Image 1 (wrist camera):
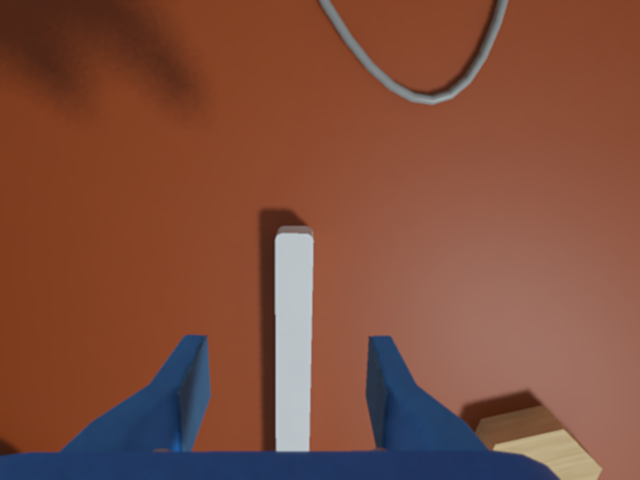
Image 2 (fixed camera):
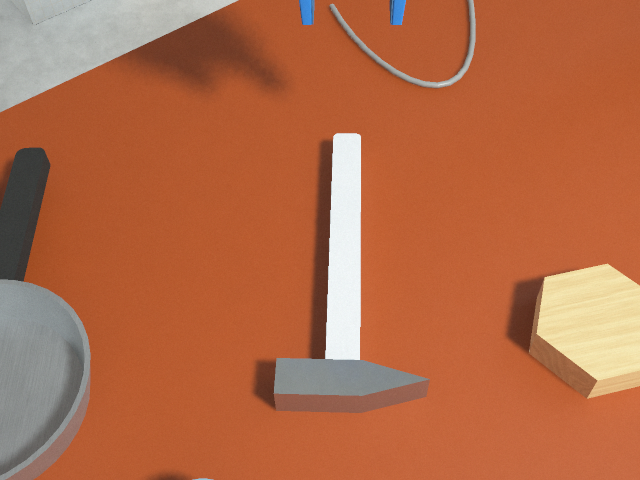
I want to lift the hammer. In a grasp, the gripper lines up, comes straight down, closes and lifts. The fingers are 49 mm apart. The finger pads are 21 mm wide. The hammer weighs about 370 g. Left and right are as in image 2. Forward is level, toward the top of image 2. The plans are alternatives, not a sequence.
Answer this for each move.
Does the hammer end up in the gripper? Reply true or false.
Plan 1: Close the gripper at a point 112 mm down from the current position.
false
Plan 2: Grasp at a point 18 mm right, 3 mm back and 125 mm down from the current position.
false
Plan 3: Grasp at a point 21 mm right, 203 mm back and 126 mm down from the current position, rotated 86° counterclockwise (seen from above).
true
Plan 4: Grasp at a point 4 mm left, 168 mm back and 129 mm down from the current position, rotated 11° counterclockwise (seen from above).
true
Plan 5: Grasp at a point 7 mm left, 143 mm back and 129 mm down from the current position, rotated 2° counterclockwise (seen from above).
true
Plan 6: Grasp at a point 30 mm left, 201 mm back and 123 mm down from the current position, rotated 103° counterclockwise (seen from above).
true
